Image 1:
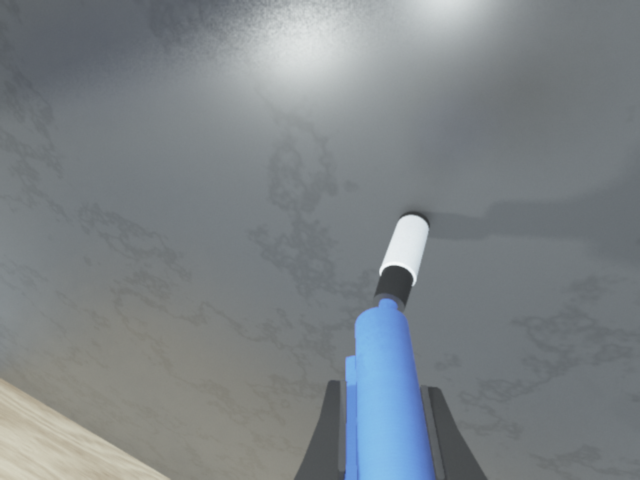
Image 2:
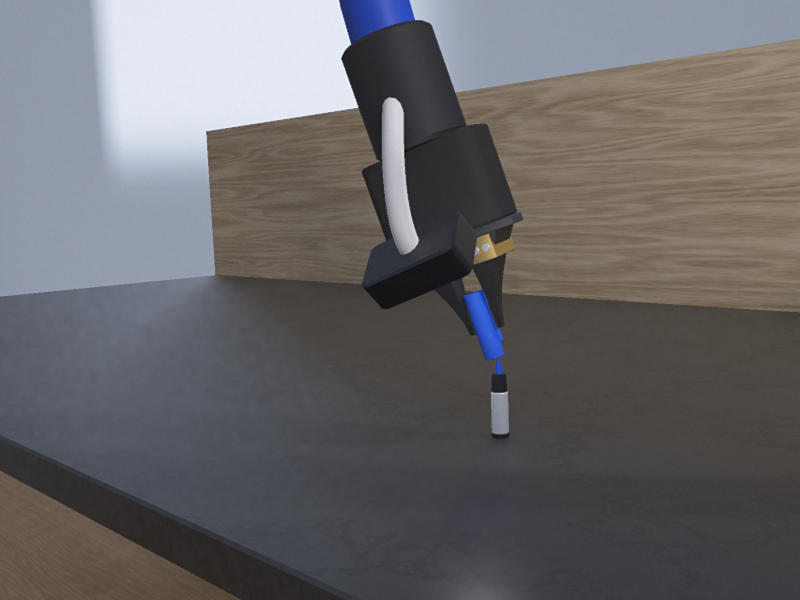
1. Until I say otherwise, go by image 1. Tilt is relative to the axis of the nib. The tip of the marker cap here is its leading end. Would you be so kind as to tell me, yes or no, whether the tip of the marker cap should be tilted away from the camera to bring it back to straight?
No
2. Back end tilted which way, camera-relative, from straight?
Toward the camera.
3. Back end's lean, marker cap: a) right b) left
a
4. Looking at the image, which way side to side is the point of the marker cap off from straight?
Left
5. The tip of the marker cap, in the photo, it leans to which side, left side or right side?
left
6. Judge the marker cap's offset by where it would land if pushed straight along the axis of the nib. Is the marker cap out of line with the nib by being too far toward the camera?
Yes
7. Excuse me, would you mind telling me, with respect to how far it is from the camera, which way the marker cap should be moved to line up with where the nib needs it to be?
Farther from the camera
